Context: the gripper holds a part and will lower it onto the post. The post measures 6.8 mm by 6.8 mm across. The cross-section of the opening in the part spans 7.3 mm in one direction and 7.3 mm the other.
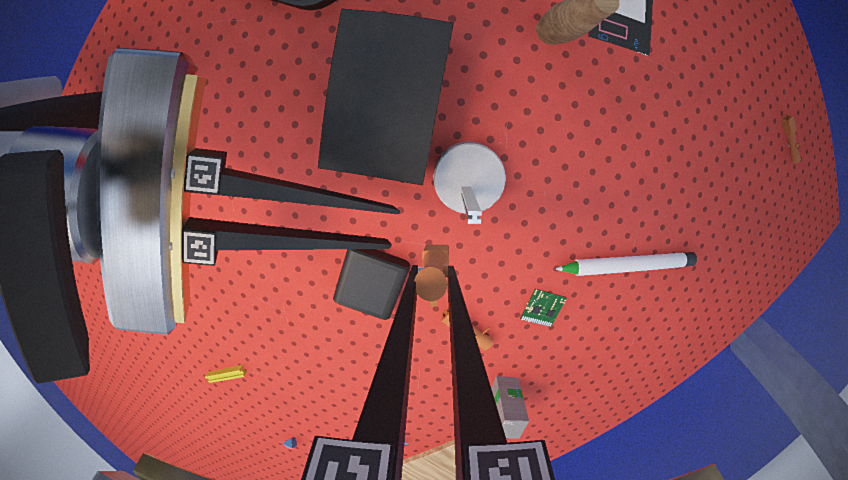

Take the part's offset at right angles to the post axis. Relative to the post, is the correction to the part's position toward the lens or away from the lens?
Toward the lens
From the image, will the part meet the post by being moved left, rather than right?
No
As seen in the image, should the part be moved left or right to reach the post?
Right
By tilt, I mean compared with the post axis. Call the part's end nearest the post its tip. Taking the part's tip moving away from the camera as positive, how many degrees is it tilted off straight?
12°
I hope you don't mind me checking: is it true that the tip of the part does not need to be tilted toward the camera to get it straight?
No
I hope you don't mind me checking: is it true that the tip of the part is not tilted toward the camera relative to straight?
Yes
